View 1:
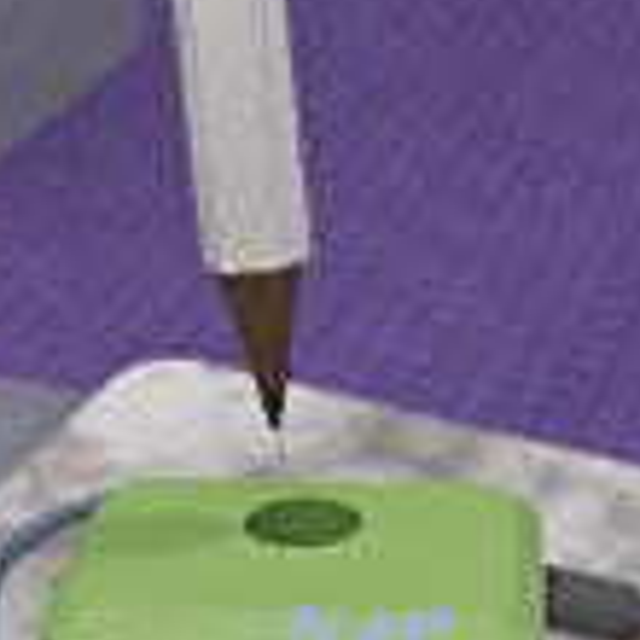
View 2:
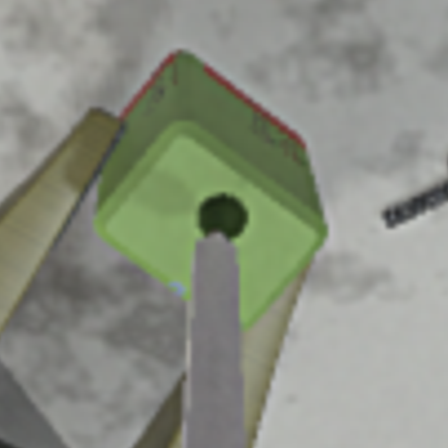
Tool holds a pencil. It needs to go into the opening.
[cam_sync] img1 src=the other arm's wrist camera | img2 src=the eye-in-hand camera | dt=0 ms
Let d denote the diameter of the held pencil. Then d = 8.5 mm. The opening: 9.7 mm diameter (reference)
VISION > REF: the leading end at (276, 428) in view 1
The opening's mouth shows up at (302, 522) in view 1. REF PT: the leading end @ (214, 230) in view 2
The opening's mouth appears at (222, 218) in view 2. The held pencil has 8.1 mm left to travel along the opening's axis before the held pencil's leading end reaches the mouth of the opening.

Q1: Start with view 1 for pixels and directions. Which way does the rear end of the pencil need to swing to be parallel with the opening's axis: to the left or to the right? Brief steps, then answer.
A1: Leading end at (276, 428)
30 mm back along its center line: (234, 54)
If it were straight, that would be at (264, 56)
The difference has a component of 30.2 px to the left
At about 13.19 px/mm, that's 30.2 / 13.19 = 2.3 mm
Its rear end leans asin(2.3 / 30) = 4° that way, so its leading end points to the right
=> Right
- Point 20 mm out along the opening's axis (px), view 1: (295, 285)
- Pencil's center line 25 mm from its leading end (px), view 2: (214, 278)
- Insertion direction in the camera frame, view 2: [-0.03, -0.26, 0.96]
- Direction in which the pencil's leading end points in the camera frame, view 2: [0.00, -0.18, 0.98]
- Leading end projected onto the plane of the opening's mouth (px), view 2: (213, 213)
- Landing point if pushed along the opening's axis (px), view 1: (279, 523)
